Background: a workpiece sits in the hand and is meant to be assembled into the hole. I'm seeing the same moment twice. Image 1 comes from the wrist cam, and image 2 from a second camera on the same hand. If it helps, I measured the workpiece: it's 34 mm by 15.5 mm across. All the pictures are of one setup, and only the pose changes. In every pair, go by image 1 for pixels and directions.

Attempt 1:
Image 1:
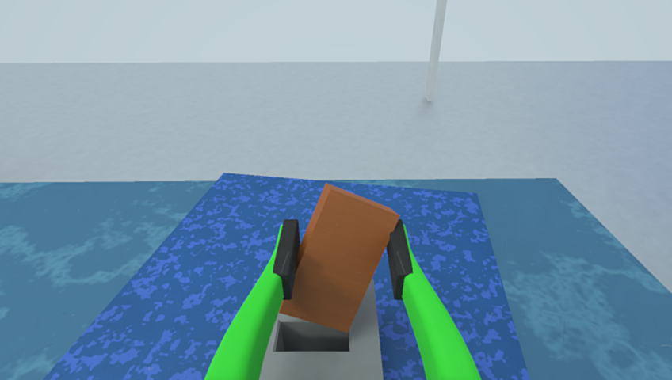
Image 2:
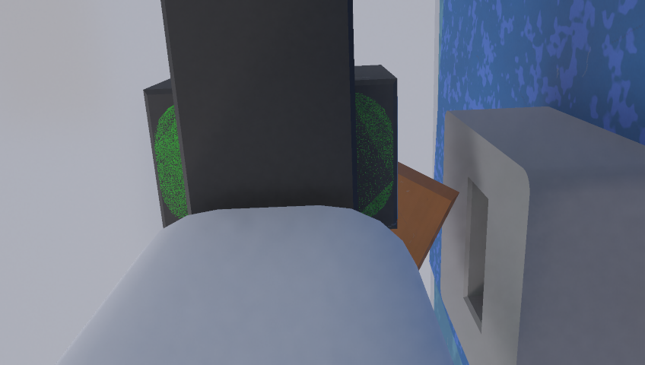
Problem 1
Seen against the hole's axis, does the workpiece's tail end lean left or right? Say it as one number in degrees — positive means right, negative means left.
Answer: 26
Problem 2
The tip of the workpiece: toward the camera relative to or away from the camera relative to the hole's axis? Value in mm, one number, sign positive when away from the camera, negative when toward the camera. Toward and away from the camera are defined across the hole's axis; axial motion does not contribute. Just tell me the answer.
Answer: 2.7
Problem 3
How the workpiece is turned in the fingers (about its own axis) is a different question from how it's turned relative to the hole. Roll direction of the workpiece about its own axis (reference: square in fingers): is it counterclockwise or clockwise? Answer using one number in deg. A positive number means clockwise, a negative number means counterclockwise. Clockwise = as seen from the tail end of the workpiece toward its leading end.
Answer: -11
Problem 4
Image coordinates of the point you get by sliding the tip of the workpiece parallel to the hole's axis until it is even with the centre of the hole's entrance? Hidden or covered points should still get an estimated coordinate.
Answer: (313,330)
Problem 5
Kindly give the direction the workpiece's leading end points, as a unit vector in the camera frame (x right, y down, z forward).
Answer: [-0.39, 0.91, 0.12]

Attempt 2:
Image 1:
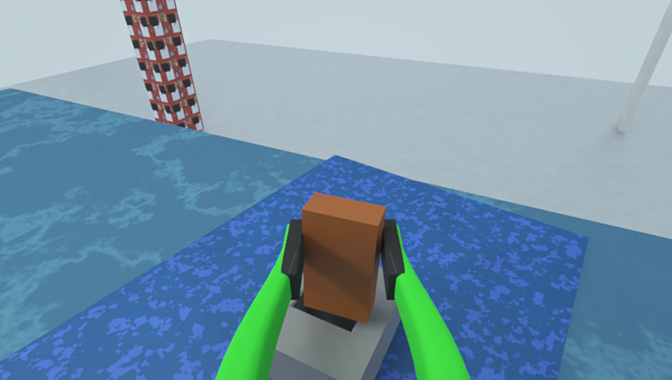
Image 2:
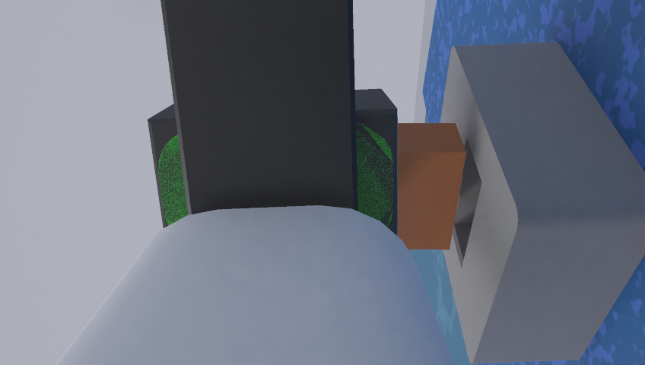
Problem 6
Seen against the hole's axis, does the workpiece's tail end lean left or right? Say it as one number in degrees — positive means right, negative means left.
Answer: 2
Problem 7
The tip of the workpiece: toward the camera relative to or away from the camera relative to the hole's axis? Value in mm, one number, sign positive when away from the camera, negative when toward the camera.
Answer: -1.6
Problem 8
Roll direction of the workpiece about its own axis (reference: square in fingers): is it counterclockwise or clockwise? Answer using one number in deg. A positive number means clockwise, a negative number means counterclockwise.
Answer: 18
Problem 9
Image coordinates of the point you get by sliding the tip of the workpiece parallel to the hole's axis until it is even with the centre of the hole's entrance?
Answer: (339,308)
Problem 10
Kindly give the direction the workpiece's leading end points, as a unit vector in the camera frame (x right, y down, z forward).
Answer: [-0.04, 0.85, 0.52]

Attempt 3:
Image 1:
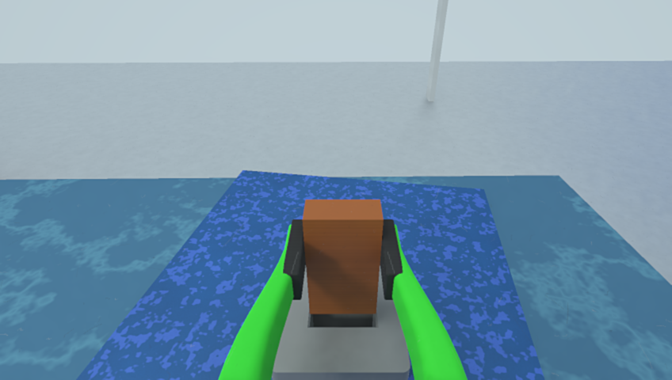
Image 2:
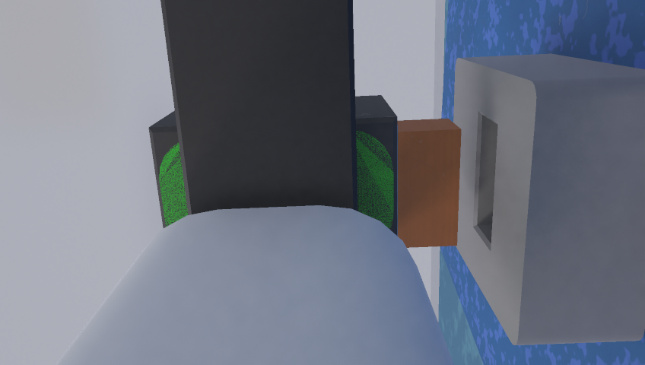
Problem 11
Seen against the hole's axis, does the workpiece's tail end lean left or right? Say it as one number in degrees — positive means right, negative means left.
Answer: 0
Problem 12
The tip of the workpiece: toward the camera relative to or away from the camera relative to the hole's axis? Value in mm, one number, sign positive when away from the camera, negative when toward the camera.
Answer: 0.0
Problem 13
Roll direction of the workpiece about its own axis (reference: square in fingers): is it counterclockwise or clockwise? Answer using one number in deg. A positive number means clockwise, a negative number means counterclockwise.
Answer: 0
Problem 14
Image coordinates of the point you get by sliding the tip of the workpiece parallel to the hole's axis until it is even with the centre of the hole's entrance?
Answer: (342,313)
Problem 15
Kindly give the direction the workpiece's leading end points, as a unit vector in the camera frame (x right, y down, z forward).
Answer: [0.00, 0.84, 0.55]

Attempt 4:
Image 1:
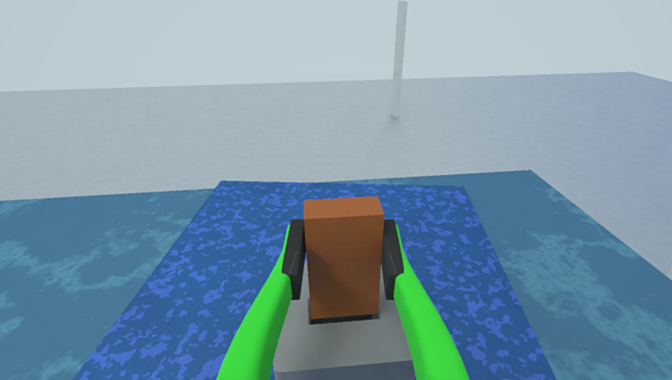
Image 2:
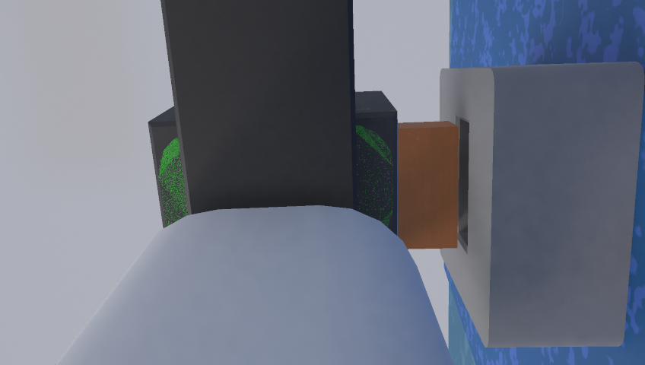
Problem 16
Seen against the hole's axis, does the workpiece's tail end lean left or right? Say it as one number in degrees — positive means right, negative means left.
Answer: 0
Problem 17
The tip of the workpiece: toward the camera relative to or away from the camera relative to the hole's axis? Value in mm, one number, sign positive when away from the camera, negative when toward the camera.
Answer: 0.0
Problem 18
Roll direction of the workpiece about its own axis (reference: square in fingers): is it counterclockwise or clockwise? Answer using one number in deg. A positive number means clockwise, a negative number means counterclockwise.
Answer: -6
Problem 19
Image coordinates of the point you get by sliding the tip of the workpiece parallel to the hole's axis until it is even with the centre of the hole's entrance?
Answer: (343,307)
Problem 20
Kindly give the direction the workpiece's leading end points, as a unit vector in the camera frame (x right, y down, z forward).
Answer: [0.00, 0.86, 0.50]
